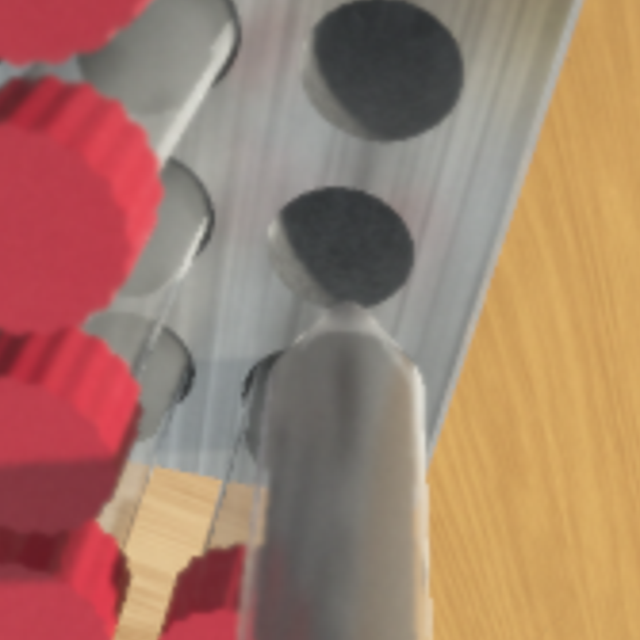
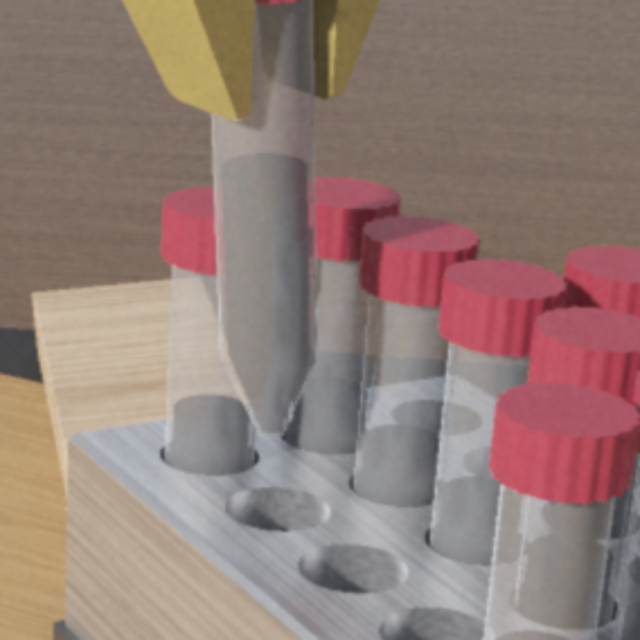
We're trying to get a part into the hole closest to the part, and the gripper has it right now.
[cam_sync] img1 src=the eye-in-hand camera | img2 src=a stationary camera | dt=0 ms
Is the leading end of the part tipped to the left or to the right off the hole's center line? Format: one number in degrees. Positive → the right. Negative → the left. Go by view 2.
4
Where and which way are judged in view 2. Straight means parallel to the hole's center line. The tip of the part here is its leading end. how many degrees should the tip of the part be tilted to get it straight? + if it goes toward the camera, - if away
+4°
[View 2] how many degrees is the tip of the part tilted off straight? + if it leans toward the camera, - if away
-4°
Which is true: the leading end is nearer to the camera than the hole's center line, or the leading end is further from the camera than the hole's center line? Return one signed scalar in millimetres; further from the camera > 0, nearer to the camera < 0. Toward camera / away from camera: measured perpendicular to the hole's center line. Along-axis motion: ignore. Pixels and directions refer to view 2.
-1.9
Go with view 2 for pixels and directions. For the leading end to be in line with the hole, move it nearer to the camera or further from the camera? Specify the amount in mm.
1.9 mm further
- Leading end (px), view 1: (347, 316)
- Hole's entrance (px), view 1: (340, 250)
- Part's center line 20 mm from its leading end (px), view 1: (343, 429)
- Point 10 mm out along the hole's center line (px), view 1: (329, 293)
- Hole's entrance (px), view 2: (277, 509)
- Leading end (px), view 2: (271, 433)
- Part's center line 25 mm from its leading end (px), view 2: (267, 295)
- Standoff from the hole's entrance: 14.7 mm
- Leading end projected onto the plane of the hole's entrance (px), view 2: (266, 513)
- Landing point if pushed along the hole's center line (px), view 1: (362, 250)
